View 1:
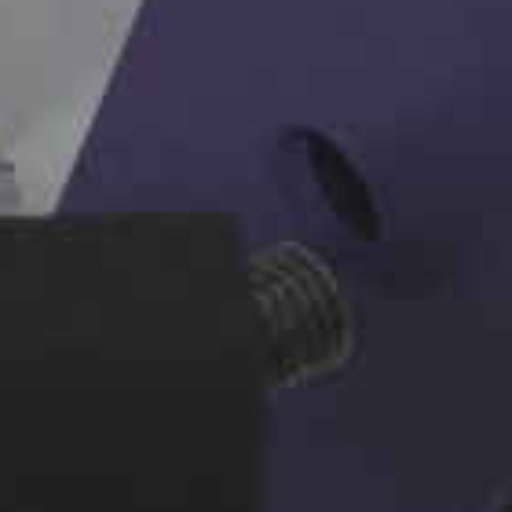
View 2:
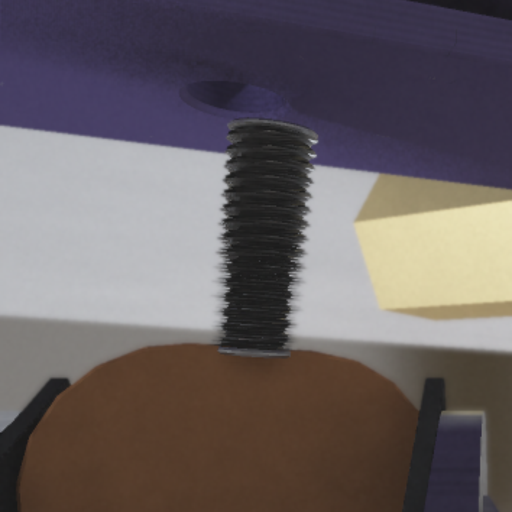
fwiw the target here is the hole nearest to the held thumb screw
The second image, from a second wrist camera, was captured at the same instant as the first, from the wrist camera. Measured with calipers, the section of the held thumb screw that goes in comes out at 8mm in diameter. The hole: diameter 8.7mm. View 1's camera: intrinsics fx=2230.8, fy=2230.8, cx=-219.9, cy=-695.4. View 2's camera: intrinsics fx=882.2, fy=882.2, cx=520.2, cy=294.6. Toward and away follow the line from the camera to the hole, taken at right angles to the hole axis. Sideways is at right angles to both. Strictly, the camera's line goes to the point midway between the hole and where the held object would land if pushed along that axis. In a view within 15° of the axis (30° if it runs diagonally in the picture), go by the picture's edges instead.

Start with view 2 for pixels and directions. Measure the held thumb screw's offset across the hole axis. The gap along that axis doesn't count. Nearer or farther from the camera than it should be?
nearer
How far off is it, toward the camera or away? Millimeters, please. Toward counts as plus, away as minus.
+3.8 mm
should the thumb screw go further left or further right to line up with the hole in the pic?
further left
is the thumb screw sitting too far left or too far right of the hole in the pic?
too far right
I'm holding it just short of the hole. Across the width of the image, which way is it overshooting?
To the right.
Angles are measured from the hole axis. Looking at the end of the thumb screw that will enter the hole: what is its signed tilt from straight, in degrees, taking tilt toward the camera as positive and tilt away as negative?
7°
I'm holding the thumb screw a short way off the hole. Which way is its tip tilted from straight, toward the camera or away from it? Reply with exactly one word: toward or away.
toward
